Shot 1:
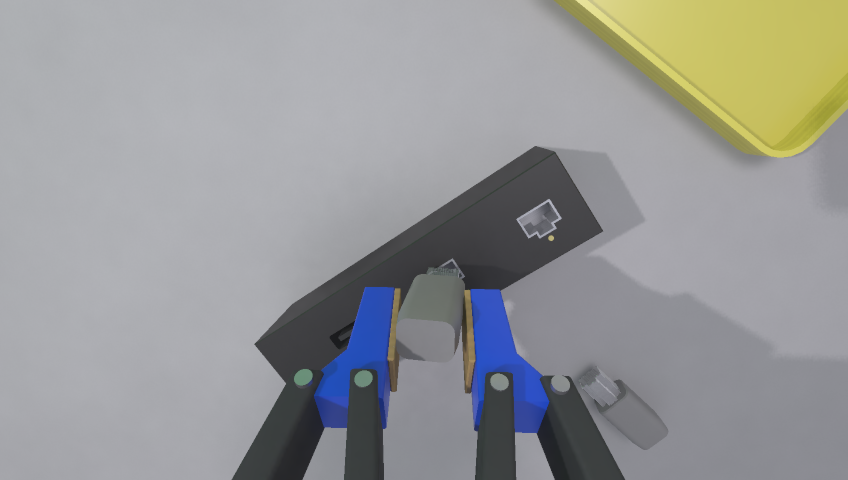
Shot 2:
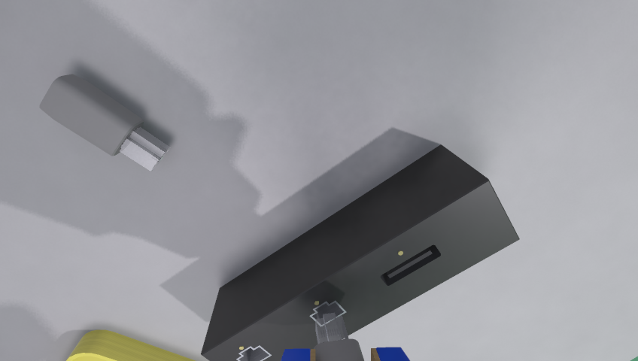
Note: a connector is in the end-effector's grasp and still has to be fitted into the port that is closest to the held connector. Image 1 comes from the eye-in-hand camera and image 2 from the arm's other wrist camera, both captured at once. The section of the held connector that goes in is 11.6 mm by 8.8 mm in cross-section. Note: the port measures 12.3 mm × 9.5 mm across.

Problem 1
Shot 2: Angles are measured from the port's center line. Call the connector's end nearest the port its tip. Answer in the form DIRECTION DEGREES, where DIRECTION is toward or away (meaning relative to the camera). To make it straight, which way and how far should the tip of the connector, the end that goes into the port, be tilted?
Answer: toward 3
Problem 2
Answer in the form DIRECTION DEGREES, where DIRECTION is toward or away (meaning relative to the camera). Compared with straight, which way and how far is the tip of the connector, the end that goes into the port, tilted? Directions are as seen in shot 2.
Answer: away 3
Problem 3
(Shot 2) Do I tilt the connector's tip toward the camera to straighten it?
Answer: Yes.
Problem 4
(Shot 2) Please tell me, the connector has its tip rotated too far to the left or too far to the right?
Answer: Too far to the left.
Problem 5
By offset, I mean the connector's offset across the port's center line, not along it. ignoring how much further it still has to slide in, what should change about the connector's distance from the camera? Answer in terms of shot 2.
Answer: make it closer
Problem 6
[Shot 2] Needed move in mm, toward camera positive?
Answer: 1.4 mm
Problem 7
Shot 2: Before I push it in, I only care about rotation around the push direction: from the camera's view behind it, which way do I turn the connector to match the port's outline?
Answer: Counterclockwise
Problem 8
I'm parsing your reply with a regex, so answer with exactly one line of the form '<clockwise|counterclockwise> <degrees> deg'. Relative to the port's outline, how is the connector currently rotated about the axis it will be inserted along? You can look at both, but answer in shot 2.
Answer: clockwise 35 deg
